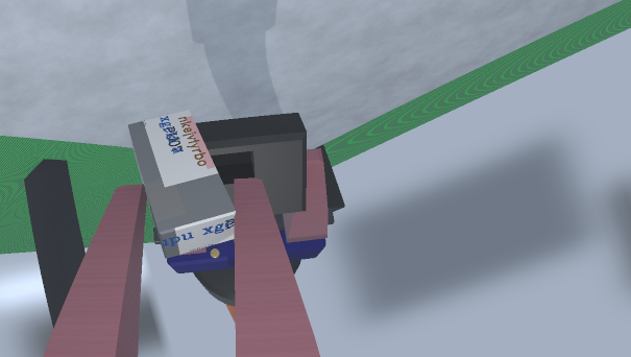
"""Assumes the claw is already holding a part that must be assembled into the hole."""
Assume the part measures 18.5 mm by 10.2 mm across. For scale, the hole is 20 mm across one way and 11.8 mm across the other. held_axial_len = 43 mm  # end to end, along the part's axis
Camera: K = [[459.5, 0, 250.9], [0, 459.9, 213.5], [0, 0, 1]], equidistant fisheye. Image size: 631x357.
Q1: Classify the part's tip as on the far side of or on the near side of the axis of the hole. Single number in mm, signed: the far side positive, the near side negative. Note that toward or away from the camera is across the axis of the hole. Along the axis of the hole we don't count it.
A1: -16.4

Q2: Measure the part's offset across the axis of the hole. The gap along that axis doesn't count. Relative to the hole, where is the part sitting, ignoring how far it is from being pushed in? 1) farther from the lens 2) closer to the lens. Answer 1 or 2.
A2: 2

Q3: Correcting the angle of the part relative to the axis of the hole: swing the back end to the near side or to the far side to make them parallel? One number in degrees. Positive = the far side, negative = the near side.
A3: -10

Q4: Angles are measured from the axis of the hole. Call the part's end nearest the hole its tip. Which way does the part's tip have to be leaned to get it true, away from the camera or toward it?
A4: Away

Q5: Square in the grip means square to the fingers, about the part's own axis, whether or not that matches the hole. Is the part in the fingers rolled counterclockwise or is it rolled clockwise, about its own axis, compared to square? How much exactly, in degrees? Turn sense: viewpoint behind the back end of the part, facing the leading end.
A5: 3 deg clockwise

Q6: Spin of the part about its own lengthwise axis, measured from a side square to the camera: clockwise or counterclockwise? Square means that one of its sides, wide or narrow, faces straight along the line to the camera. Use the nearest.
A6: Clockwise

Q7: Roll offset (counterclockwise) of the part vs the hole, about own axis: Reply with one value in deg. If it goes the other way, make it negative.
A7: -1

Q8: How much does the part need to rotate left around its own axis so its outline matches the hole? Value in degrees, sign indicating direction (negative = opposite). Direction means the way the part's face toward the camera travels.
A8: 1

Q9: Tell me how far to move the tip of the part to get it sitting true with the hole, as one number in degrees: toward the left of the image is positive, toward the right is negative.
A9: -16°

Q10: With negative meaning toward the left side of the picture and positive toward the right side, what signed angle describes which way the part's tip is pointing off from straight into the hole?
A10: -16°
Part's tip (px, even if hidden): (160, 129)
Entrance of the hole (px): (223, 169)
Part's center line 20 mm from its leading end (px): (176, 173)
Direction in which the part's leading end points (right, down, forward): [-0.35, -0.71, 0.61]
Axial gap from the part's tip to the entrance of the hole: 3.2 mm
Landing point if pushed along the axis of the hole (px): (161, 124)
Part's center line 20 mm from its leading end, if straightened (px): (155, 165)
